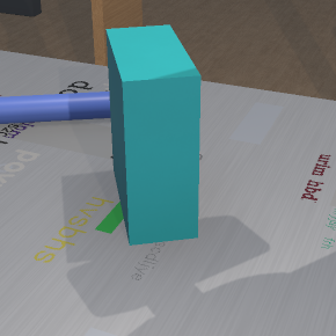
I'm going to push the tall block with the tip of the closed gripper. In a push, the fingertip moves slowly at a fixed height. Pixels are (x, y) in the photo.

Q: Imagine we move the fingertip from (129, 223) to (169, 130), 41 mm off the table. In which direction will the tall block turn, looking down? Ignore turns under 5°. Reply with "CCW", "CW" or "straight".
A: CCW
